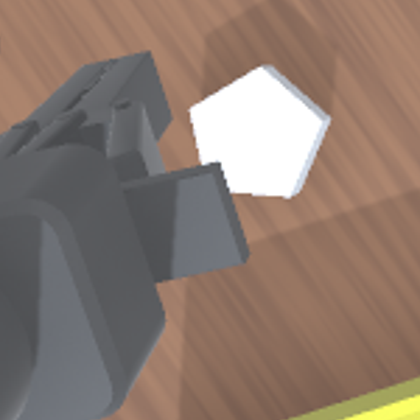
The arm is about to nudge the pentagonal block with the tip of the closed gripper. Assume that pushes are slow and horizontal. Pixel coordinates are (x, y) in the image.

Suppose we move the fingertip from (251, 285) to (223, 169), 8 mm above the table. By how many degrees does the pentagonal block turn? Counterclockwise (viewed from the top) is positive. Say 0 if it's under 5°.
-15
